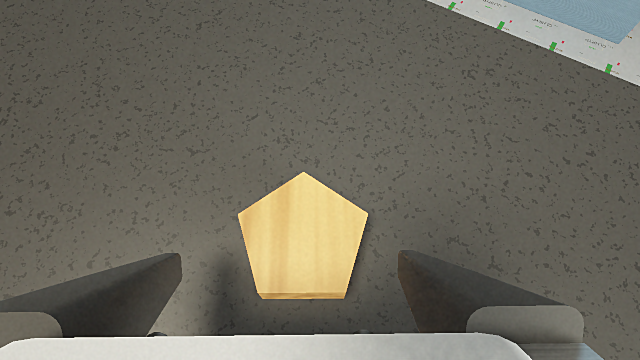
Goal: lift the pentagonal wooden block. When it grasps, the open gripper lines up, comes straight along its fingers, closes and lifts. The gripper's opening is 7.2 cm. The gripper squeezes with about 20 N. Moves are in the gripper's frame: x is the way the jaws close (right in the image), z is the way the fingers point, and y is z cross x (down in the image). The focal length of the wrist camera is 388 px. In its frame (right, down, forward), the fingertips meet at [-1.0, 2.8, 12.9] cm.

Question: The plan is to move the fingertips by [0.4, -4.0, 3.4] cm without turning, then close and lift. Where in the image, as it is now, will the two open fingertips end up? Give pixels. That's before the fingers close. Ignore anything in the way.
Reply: [214, 138] and [393, 136]

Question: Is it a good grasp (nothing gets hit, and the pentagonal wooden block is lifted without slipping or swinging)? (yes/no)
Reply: no

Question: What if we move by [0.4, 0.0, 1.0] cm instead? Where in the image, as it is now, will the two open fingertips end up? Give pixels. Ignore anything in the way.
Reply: [200, 256] and [402, 253]

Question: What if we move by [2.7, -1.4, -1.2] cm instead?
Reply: [254, 235] and [496, 233]

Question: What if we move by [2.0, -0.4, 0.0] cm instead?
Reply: [240, 254] and [457, 251]
